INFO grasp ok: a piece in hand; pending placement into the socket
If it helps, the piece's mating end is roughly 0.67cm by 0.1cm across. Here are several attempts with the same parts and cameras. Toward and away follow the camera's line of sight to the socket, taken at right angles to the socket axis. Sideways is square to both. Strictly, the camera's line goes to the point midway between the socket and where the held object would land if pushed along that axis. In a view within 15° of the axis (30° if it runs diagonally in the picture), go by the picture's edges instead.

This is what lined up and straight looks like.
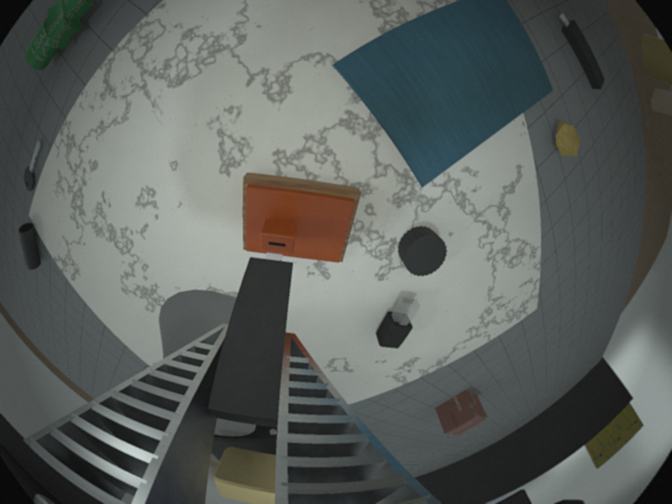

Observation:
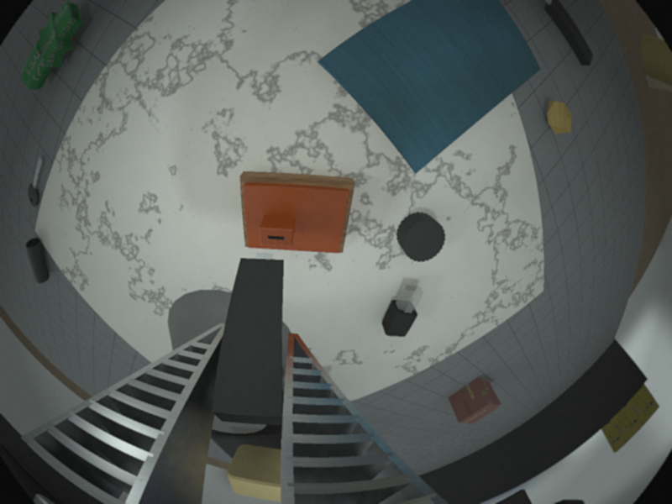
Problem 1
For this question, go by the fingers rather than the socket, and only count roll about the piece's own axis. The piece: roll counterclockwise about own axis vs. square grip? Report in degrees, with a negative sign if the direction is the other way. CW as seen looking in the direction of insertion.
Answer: 3
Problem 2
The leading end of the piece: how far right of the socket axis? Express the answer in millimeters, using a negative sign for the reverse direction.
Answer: -3.0
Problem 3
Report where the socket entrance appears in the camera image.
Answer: (276, 237)
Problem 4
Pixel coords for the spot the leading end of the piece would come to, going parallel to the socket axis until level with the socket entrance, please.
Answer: (269, 238)

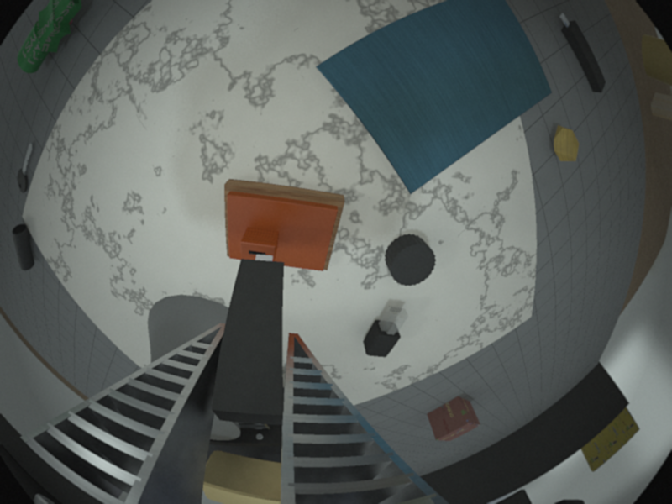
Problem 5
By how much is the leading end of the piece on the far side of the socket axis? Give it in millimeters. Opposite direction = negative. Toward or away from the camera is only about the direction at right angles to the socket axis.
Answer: -1.9
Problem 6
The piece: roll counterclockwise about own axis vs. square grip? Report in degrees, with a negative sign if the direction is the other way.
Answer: 0
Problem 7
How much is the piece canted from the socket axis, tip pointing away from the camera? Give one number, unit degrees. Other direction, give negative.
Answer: 3
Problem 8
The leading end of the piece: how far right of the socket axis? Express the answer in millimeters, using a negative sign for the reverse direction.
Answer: 3.3
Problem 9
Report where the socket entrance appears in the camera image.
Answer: (257, 253)
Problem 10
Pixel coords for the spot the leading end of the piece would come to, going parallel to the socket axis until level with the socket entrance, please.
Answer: (265, 252)

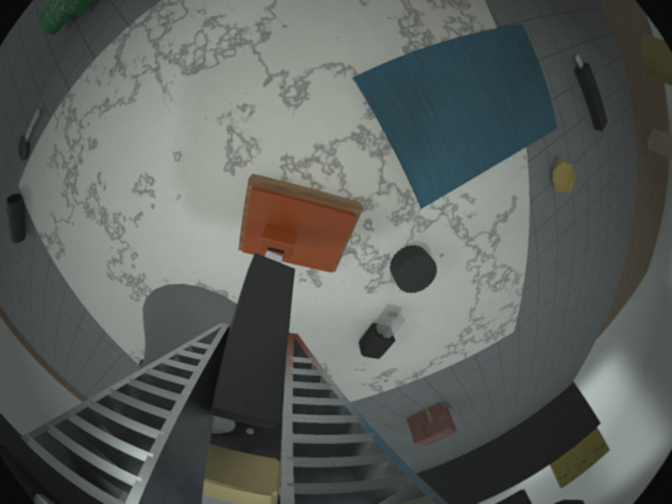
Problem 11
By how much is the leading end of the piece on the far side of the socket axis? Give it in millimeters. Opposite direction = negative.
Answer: -2.2
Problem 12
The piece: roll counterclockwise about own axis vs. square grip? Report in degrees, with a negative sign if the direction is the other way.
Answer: -19
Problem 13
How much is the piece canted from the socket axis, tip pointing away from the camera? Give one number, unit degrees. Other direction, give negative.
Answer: 0
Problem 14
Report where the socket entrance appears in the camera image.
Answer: (275, 250)
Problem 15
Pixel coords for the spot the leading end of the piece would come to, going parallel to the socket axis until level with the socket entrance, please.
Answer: (276, 246)

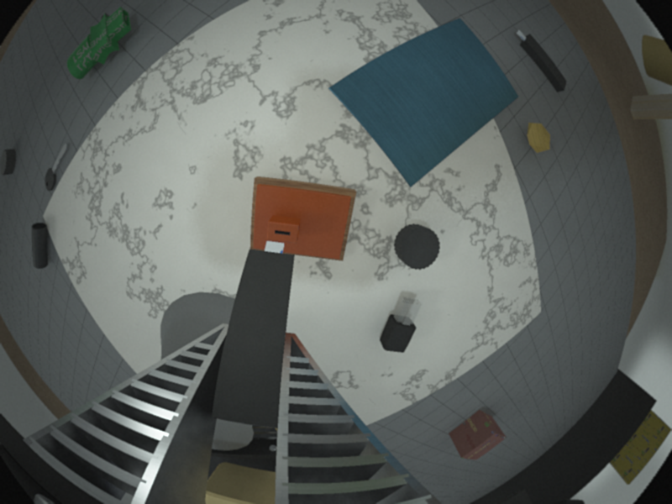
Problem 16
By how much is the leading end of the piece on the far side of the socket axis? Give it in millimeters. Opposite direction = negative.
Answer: -3.5
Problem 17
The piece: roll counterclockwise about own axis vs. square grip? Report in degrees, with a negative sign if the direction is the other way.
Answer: 0
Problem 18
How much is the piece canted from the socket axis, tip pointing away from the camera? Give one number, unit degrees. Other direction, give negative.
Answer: -21
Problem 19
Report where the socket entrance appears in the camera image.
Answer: (282, 232)
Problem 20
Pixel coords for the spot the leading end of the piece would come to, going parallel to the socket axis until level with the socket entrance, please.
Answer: (283, 225)

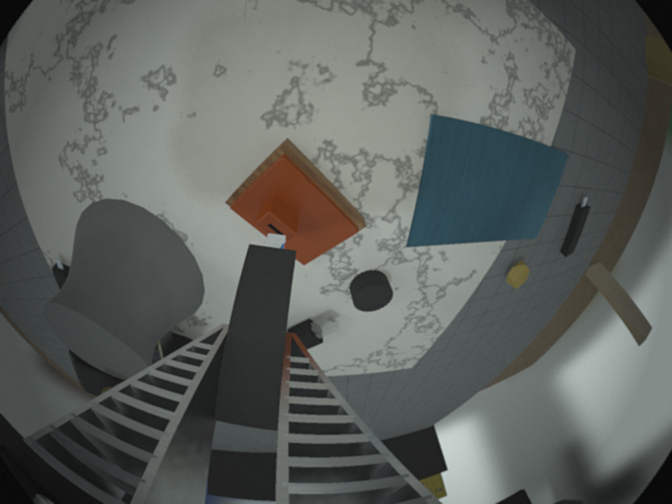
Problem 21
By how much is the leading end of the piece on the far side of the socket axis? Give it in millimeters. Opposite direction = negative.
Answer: -2.5
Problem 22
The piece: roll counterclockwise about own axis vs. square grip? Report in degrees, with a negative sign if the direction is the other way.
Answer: 0
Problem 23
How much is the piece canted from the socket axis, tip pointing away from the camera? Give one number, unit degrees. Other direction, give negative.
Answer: -10
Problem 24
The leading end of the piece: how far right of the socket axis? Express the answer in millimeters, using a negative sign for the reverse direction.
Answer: 1.1
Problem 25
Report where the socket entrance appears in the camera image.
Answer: (275, 229)
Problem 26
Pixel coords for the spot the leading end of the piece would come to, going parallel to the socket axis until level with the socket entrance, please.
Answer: (279, 225)

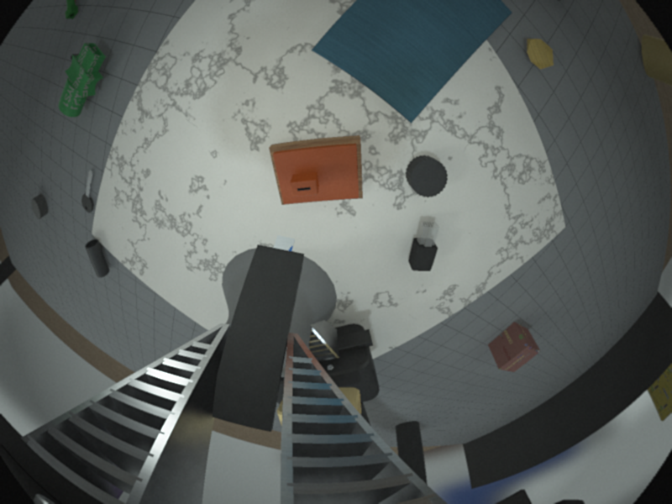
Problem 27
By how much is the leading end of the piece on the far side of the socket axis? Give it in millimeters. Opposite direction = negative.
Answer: -6.2
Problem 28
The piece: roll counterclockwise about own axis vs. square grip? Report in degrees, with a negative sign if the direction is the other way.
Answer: 1
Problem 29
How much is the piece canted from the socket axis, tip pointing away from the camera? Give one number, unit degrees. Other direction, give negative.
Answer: -11
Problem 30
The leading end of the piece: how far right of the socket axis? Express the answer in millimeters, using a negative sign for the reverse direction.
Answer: -2.7
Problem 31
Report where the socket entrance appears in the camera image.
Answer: (303, 189)
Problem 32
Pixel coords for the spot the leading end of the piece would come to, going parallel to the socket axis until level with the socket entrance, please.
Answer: (301, 178)

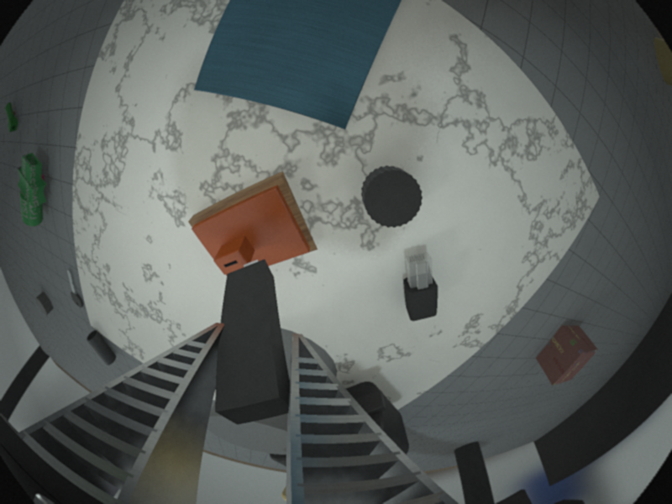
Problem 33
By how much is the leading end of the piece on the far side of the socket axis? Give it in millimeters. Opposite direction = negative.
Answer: -7.5
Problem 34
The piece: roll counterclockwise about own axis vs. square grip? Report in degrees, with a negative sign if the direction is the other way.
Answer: 26
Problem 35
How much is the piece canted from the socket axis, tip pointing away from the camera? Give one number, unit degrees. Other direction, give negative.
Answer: 11
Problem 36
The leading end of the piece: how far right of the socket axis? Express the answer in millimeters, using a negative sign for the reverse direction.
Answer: 8.2
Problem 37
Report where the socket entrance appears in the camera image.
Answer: (230, 263)
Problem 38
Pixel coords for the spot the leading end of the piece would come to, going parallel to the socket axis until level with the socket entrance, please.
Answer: (252, 259)
